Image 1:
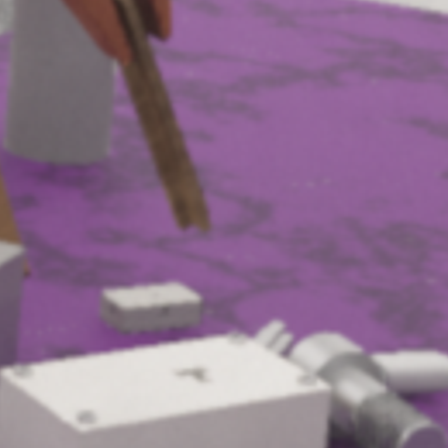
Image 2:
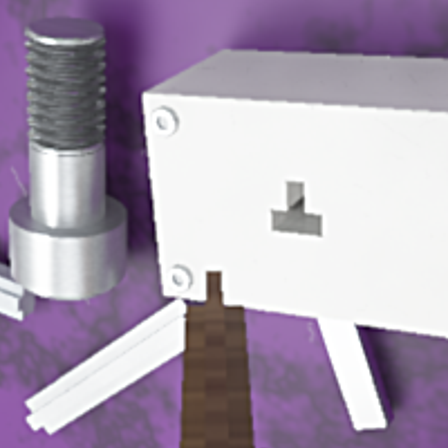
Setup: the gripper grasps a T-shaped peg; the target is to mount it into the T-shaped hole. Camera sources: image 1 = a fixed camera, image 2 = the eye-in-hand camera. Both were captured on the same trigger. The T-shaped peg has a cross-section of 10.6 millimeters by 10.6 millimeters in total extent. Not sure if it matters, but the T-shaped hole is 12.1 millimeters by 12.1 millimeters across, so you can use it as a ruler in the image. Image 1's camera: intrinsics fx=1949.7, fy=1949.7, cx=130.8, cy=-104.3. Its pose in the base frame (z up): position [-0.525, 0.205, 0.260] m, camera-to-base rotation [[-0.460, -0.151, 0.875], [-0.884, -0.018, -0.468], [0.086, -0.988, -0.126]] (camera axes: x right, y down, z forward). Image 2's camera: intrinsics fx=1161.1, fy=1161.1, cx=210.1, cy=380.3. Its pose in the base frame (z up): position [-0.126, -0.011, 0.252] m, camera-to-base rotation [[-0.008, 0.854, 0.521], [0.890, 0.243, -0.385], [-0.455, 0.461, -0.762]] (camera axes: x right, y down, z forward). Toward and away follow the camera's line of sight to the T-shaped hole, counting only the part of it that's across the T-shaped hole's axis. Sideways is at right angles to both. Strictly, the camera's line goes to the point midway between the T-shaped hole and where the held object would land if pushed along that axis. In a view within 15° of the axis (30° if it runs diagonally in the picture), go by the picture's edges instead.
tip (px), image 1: (199, 225)
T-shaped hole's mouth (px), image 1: (197, 375)
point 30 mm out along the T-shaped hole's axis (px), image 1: (206, 282)
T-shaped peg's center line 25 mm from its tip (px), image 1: (175, 157)
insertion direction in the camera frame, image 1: [-0.09, 0.99, 0.13]
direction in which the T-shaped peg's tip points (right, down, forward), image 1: [0.30, 0.88, 0.37]
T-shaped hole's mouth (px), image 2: (295, 207)
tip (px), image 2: (214, 297)
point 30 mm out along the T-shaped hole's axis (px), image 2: (233, 262)
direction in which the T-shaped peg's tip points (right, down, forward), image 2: [0.00, -0.47, 0.88]
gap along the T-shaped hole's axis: 49.3 mm
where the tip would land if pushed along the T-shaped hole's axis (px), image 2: (321, 201)
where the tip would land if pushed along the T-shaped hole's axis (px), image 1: (185, 380)

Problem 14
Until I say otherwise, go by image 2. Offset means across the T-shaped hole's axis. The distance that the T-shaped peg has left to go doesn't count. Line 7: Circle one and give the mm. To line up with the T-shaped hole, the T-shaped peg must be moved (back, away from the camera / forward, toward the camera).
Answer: Back, away from the camera, 5.7 mm

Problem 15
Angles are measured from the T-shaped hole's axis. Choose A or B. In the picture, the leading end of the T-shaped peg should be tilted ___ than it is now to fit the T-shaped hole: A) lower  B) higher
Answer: A

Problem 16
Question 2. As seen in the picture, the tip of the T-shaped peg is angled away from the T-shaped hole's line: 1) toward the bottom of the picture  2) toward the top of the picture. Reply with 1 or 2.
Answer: 2

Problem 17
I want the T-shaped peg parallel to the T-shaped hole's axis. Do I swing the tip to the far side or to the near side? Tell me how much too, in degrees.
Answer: near side, 21°

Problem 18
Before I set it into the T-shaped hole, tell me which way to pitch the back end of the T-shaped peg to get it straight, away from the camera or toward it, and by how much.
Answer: Away from the camera by 21°
